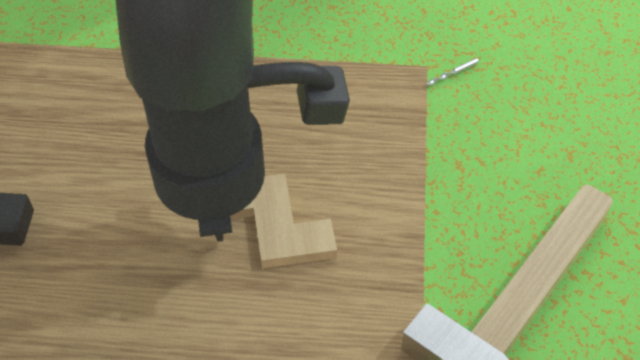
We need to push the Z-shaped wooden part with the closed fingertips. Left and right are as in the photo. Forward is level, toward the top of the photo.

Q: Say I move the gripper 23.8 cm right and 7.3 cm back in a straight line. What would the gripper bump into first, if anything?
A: The Z-shaped wooden part
